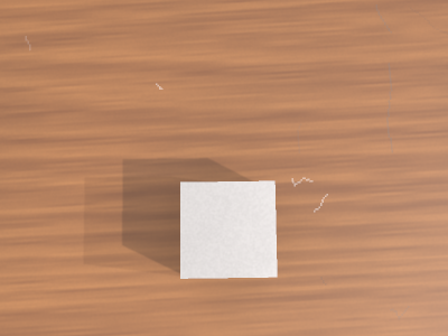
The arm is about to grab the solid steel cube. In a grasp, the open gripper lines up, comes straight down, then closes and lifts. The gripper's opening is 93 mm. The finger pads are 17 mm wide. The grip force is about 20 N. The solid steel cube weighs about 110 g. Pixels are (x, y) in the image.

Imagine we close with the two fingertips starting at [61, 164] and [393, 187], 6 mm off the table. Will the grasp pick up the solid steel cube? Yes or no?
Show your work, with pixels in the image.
Way in: clear.
The fingers overlap it by 18 mm from their tips.
Width at the pads: 23 mm
Once gripped, the pads press on it head-on.
Weight: about 110 g
Center of mass: [228, 231], 11 mm horizontally from the middle of where it's gripped
The pads can hold that.
Answer: Yes
